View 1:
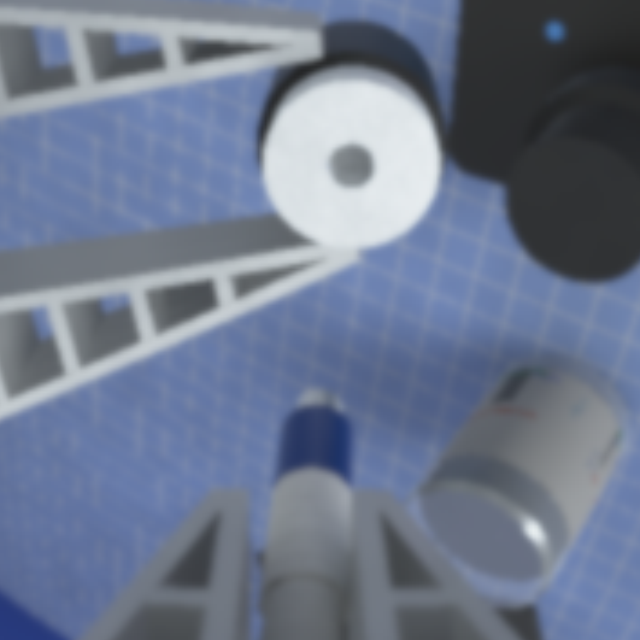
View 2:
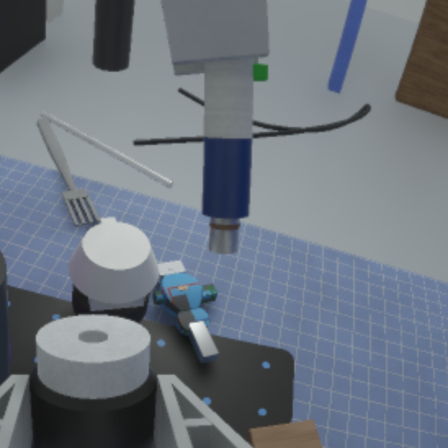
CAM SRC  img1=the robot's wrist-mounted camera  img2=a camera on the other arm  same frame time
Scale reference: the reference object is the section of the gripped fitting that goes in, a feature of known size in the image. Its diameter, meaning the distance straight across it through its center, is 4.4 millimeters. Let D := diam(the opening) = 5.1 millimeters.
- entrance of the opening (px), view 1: (351, 166)
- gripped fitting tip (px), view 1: (319, 406)
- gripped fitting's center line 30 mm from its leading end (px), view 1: (304, 600)
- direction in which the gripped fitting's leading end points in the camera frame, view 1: [0.04, -0.26, 0.96]
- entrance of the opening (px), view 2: (93, 336)
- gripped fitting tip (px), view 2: (223, 250)
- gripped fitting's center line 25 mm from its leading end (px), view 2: (228, 78)
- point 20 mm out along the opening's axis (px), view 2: (93, 217)
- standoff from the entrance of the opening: 16.3 mm
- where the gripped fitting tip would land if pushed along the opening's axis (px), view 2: (215, 350)
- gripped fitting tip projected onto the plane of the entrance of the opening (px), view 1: (324, 334)

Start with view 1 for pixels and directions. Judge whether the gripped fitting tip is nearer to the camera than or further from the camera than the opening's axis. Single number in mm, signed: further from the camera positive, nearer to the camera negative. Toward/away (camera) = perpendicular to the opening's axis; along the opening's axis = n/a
20.1
